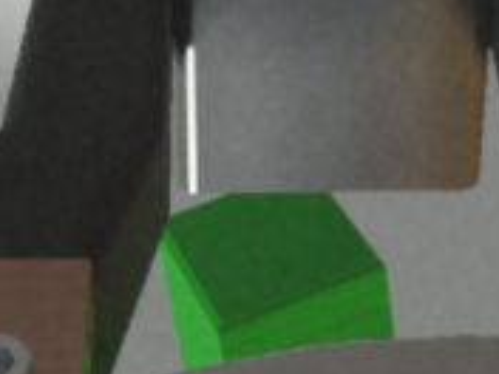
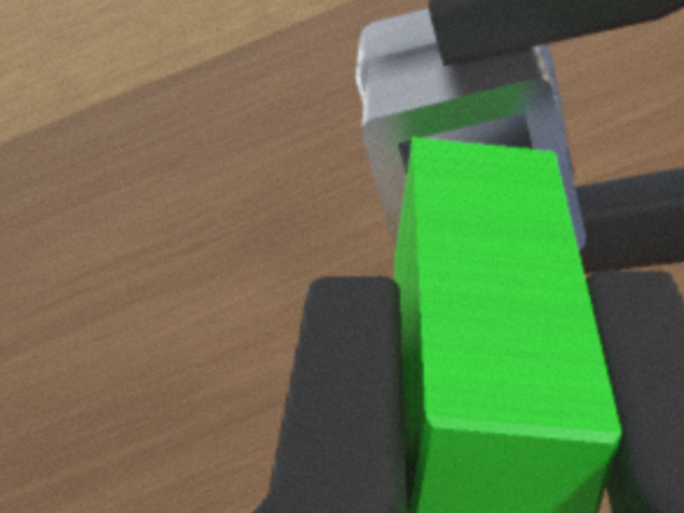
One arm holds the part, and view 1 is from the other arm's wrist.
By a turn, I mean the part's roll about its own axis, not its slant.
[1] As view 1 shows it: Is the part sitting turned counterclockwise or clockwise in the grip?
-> Counterclockwise
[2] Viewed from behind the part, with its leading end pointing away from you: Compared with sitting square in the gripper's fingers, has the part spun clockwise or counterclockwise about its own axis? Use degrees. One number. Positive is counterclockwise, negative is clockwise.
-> -8
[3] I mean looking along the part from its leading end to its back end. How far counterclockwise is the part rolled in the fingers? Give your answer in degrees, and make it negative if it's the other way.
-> 8
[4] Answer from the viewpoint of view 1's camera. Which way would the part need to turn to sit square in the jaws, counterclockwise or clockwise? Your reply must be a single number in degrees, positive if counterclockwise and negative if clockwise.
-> -8
